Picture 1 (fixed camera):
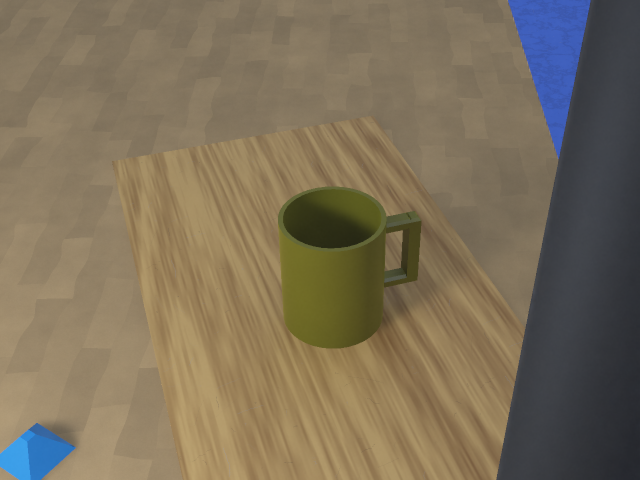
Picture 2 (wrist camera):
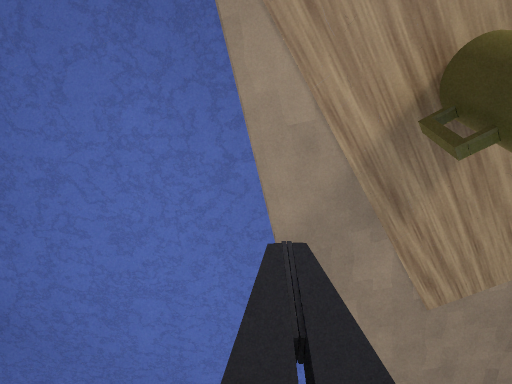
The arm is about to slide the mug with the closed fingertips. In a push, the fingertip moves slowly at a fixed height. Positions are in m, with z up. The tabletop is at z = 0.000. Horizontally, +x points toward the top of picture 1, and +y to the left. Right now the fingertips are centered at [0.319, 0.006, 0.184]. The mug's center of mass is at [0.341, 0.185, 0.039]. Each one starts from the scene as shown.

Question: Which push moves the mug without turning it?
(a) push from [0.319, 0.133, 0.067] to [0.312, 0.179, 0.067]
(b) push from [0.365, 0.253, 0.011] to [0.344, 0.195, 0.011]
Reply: (b)
